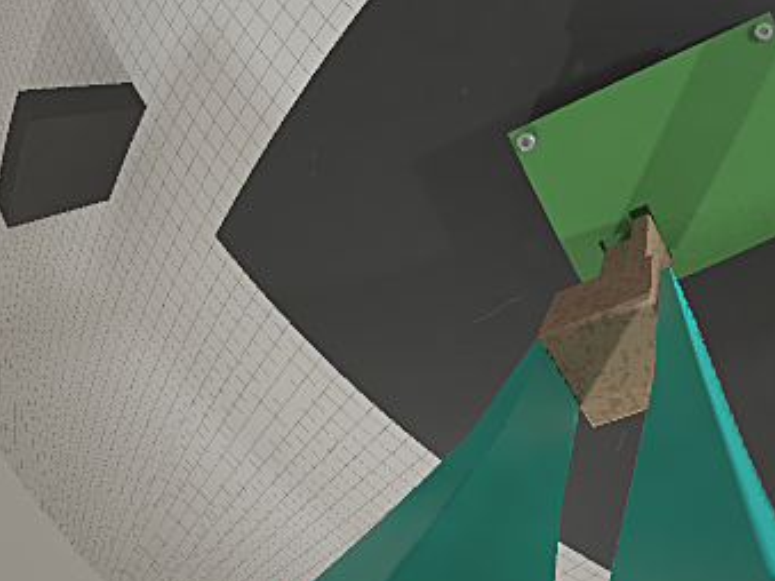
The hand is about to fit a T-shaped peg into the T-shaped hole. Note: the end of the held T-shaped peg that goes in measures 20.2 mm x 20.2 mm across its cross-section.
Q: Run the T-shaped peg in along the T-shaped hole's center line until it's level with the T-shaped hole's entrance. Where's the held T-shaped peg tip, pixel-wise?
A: (635, 245)

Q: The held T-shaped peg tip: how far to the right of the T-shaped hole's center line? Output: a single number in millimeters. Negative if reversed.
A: 1.5

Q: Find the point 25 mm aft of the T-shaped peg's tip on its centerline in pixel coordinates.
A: (632, 270)

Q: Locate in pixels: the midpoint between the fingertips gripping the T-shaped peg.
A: (623, 313)

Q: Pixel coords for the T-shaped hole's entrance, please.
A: (631, 242)

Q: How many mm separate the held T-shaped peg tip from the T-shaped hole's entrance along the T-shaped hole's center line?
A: Hard to tell from this far: roughly 0 to 7 mm. A closer look would settle it.

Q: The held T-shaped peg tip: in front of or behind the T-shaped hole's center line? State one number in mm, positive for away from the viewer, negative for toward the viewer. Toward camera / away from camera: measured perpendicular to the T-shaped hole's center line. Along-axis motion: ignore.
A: 0.7

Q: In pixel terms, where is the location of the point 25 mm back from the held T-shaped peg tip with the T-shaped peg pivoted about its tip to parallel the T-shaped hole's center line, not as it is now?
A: (632, 270)

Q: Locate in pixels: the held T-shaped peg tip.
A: (635, 246)
